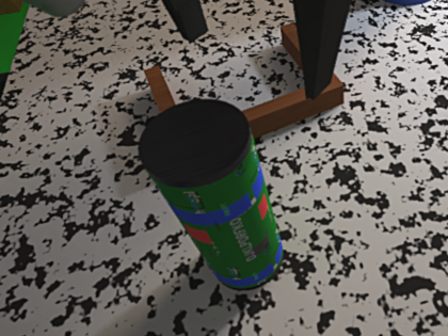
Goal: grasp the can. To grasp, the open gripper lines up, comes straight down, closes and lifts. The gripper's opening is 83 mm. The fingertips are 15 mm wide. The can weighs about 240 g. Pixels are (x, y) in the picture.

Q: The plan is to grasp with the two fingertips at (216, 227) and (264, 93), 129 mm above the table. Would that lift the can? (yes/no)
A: no
